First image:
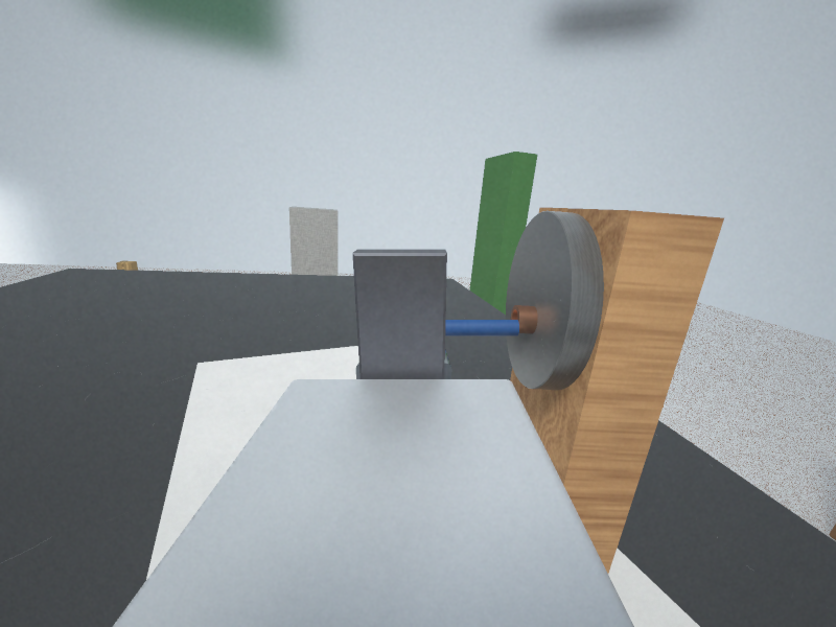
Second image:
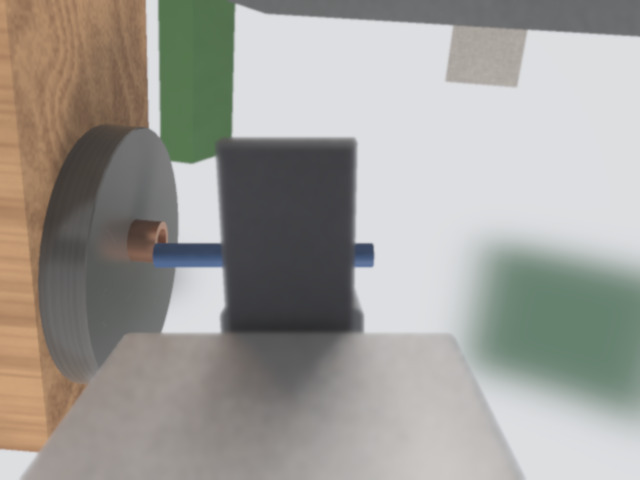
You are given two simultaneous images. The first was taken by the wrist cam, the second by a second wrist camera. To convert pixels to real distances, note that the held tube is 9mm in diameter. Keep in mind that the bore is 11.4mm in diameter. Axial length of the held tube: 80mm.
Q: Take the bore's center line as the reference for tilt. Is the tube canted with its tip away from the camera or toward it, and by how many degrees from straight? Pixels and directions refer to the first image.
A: Tip toward the camera, 3.0°
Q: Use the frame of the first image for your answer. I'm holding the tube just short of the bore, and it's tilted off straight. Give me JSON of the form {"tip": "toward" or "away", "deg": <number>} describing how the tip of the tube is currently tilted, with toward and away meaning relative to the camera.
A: {"tip": "toward", "deg": 3.0}
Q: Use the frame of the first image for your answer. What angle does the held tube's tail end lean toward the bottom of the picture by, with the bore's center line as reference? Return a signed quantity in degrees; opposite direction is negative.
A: 3.6
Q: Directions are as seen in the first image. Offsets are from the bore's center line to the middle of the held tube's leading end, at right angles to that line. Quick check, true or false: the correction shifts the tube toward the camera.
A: False
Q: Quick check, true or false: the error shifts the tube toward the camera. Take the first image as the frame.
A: True
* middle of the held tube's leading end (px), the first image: (517, 327)
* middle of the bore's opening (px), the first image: (514, 318)
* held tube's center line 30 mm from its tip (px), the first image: (463, 327)
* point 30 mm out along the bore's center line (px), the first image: (465, 315)
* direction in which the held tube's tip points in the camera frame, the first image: [1.00, 0.00, 0.00]
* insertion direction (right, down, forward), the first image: [1.00, 0.06, 0.05]
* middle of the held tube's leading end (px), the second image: (156, 255)
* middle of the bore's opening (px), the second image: (161, 242)
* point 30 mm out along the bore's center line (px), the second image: (236, 248)
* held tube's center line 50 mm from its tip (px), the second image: (291, 255)
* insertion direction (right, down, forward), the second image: [-1.00, -0.08, 0.01]
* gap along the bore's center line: 2.9 mm
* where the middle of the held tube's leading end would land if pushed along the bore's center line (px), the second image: (148, 254)
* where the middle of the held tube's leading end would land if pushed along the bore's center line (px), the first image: (522, 328)
